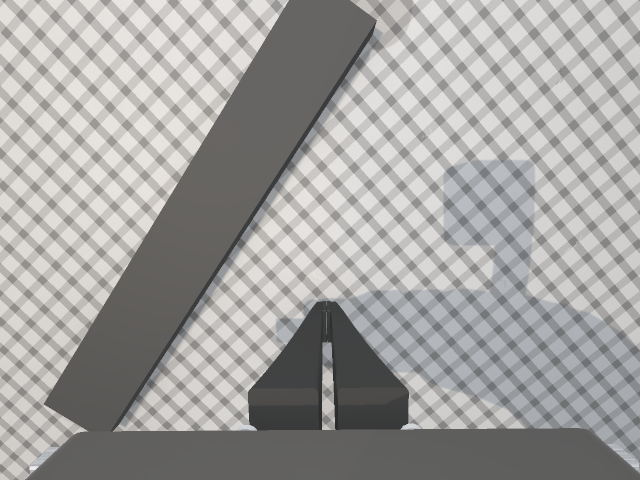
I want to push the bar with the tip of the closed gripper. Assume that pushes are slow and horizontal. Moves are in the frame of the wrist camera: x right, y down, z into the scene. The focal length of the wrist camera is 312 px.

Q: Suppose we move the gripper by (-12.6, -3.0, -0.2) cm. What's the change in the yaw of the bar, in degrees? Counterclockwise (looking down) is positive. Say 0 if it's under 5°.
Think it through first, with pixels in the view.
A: The push goes from (326, 315) to (85, 258).
In the view, it goes mostly left.
The center of mass is at (200, 227).
The push's line passes below the center of mass.
Pushing left, below the center of mass, turns it clockwise.
Answer: -28

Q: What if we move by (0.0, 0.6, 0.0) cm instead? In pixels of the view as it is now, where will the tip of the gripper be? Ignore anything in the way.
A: (326, 327)

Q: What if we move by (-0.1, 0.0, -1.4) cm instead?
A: (325, 322)
